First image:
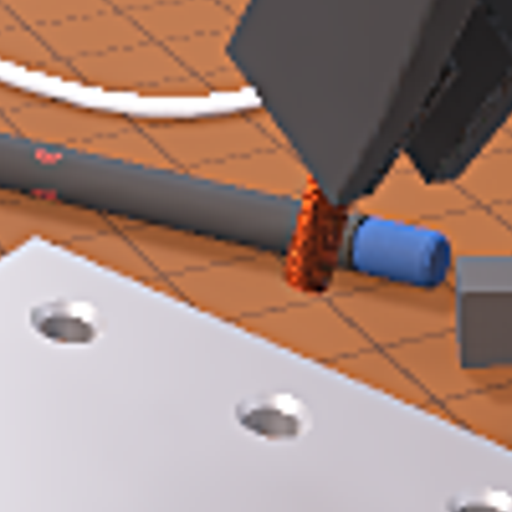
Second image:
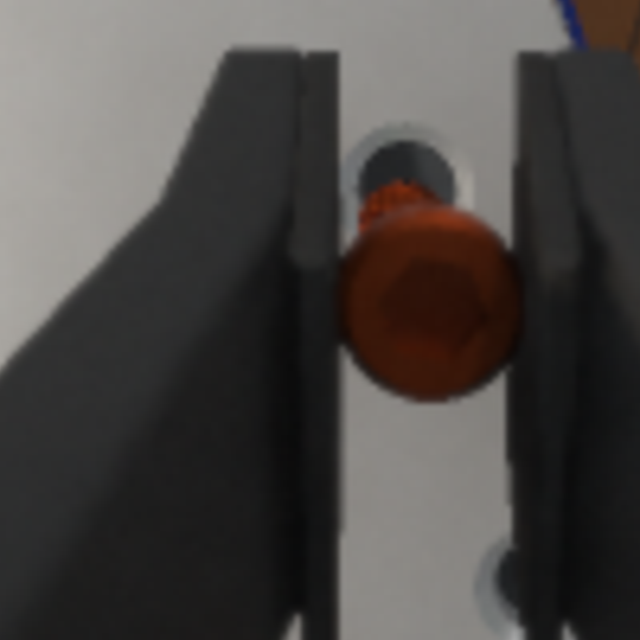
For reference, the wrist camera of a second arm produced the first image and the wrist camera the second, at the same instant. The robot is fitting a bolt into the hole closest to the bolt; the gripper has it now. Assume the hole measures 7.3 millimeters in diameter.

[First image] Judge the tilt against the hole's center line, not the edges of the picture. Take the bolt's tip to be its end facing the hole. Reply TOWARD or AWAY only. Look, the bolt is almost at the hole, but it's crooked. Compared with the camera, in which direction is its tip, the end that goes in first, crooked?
TOWARD
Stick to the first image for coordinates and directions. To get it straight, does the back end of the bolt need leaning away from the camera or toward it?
Toward the camera
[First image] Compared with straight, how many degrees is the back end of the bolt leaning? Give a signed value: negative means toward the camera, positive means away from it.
+4°
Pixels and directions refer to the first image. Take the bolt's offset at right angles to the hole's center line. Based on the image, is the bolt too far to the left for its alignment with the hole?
No
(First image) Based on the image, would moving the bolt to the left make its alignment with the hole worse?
No
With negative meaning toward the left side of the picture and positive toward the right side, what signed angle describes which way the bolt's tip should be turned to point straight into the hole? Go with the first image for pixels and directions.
+4°
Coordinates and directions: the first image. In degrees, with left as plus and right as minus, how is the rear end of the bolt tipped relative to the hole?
-4°
